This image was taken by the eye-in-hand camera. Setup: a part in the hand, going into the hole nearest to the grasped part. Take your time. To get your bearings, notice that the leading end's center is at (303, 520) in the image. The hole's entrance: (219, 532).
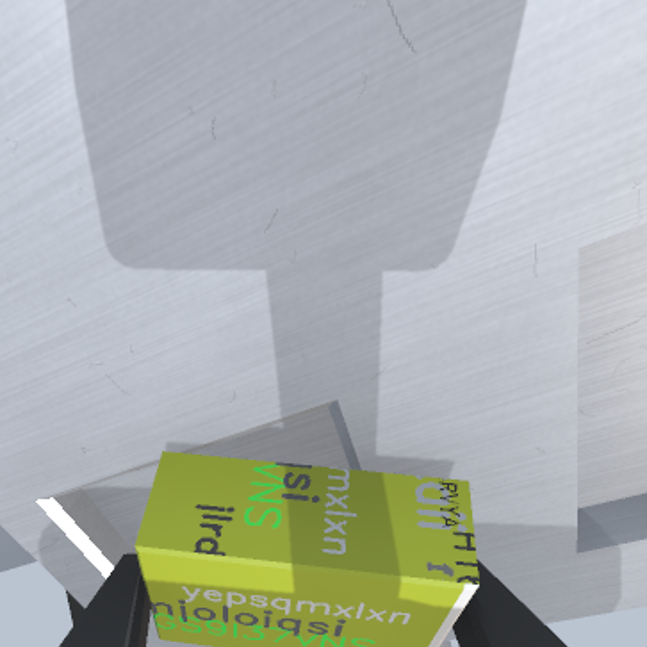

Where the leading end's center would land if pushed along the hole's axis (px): (303, 506)
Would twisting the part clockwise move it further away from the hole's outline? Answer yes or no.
Yes
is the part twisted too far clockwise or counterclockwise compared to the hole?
clockwise
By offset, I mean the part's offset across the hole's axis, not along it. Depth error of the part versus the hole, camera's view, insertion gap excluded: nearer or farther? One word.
nearer
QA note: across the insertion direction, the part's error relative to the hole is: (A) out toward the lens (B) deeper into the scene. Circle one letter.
A
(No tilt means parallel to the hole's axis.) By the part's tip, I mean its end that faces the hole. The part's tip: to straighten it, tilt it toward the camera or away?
Away, by 7°.
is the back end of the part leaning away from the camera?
yes
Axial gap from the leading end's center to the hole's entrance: 3.9 mm
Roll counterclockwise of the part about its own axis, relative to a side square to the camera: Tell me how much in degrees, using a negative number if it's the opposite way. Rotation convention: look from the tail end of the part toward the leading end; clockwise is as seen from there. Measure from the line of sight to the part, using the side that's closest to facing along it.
-2
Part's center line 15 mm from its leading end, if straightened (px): (304, 583)
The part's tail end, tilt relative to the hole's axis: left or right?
Left
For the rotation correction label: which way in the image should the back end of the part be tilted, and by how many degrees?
Right, 5°
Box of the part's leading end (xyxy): [167, 451, 463, 578]
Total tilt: 9°
